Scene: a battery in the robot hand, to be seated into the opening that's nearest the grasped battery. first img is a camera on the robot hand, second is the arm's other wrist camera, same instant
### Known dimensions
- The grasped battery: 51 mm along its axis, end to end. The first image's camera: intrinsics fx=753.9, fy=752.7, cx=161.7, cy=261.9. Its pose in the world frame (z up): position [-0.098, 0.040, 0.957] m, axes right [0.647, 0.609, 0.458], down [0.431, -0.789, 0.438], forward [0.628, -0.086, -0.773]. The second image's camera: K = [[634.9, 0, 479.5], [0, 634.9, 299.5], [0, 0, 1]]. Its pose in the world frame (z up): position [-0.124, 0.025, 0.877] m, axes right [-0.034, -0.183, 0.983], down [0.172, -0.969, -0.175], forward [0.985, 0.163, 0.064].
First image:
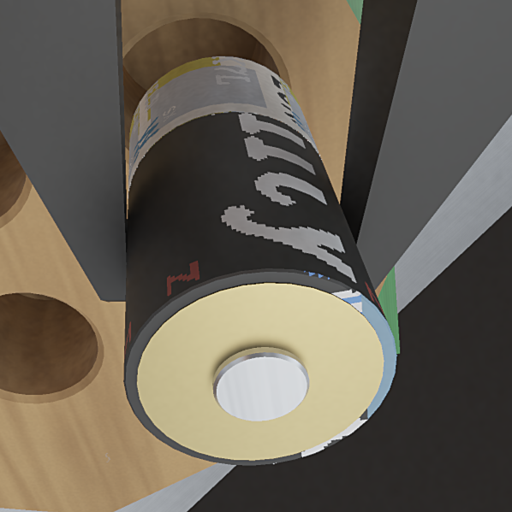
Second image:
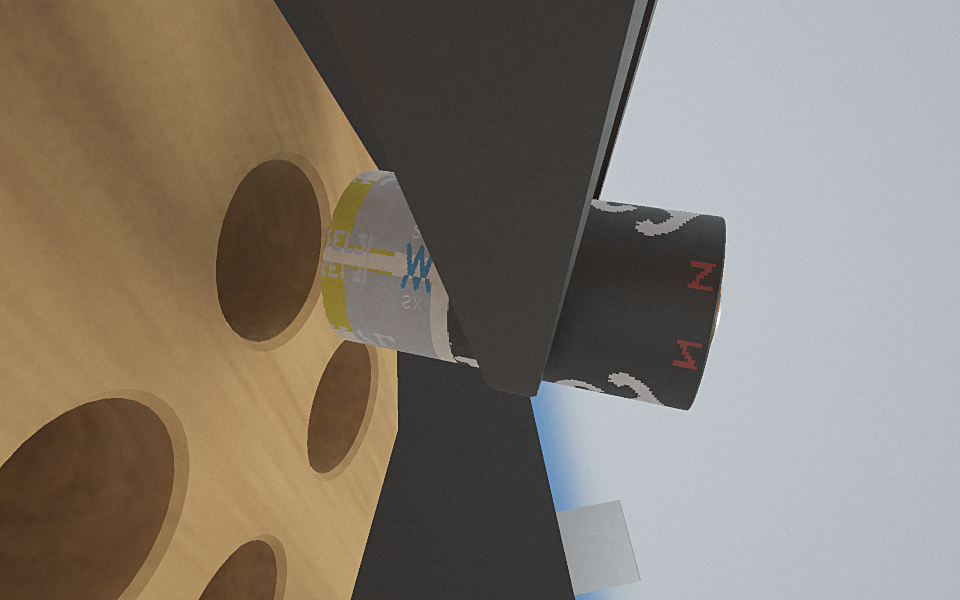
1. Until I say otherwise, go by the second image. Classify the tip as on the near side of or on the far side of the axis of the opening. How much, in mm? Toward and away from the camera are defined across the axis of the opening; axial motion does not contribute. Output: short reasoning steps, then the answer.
The second image: tip at (363,255), opening at (282,253)
The first image: tip at (216,139), opening at (196,107)
Let g be the gap along the axis, d the offset away from the second image's camera, and s the offset downward in the second image
s ≈ -1.7 mm
In the second image it looks 11.6 mm out along the axis: 0.85 g + 0.52 d + 0.01 s = 11.6
In the first image it looks 2.2 mm across the axis (right is positive): 0.71 d - 0.7 s = 2.2
Solving: g = 12.8 mm, d = 1.4 mm
Answer: 1.4 mm to the far side
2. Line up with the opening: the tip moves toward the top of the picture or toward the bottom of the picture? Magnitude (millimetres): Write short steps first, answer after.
Tip at (363,255), opening at (282,253)
Gap along the axis ≈ 12.7 mm
Pushed straight in, it lands at (289,243)
Its miss has a component of 11.1 px toward the top of the picture
Scale that way ≈ 6.43 px/mm
Offset = 11.1 / 6.43 = 1.7 mm
Answer: 1.7 mm down
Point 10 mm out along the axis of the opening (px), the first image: (200,135)
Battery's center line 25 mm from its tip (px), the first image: (233,233)
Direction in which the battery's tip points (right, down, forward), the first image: [-0.02, -0.59, 0.81]
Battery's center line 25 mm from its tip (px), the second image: (523,283)
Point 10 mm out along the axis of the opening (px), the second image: (340,263)
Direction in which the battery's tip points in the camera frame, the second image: [-0.96, -0.17, 0.24]
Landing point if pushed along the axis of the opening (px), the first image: (210,103)
